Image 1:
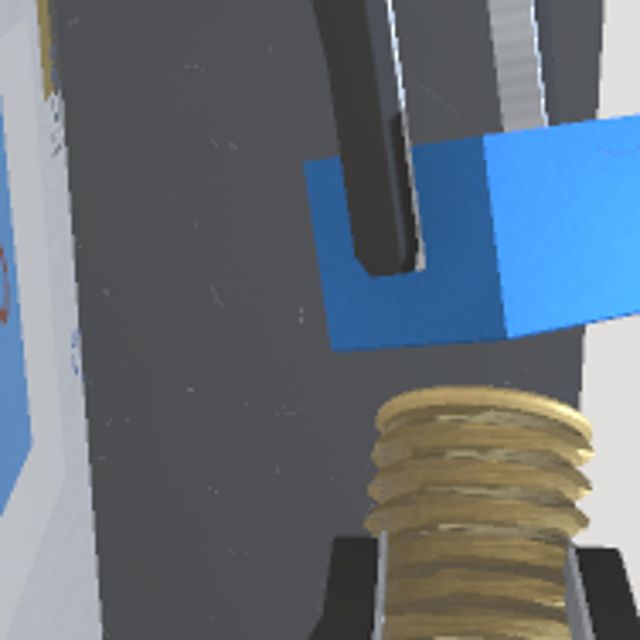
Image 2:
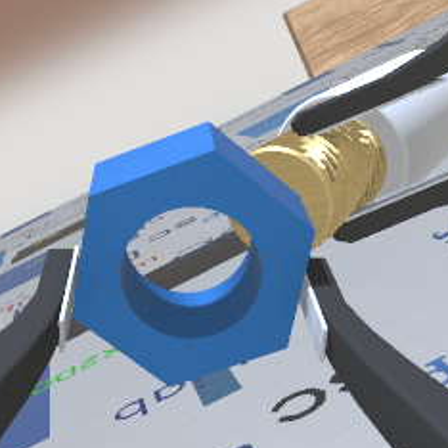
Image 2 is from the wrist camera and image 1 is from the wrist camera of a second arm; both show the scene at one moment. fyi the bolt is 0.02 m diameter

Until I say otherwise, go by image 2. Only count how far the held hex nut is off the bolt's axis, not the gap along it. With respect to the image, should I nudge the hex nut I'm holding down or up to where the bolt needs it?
up

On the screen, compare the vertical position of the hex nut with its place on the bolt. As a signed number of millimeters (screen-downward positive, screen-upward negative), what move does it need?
-2.8 mm

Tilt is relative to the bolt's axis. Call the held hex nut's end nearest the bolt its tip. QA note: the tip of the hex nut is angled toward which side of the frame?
Left

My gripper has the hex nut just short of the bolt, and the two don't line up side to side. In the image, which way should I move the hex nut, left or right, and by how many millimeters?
Right, 9.6 mm

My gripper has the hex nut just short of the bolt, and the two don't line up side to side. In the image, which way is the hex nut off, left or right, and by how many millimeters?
Left, 9.6 mm

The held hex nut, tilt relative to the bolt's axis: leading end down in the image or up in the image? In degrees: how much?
up, 1 deg
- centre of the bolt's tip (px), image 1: [485, 419]
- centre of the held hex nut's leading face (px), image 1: [504, 319]
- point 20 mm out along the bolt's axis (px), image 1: [502, 208]
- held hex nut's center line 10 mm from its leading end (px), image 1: [491, 213]
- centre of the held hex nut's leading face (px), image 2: [187, 234]
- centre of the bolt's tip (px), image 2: [276, 205]
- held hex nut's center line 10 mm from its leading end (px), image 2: [189, 257]
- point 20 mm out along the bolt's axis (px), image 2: [225, 239]
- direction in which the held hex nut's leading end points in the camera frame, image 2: [0.00, -0.39, 0.92]
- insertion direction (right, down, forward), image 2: [0.48, -0.33, 0.81]
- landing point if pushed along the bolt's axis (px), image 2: [222, 212]
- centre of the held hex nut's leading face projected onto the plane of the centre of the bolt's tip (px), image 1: [494, 451]
